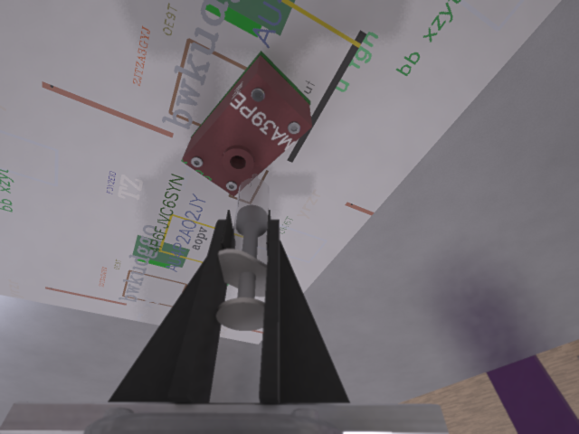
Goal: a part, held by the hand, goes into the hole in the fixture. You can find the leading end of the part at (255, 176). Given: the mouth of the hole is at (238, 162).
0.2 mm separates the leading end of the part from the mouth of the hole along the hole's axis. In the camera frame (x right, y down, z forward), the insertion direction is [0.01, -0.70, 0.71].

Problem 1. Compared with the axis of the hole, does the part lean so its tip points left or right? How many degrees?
1° left
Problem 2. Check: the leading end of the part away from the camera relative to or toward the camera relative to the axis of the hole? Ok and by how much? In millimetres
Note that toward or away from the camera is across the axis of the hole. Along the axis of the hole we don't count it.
6 mm away
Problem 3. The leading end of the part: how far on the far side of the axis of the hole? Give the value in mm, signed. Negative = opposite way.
6
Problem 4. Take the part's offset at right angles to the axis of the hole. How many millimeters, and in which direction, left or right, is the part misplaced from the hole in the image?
9 mm, right
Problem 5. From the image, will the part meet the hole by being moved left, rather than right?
Yes
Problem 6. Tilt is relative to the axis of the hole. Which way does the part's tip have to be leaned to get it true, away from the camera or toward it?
Toward
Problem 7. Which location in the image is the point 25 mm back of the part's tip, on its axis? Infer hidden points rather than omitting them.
(252, 211)
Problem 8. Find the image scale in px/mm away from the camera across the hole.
1.8
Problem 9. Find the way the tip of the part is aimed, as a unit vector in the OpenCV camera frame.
[-0.02, -0.68, 0.73]
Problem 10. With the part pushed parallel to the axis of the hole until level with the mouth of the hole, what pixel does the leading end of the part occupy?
(255, 176)
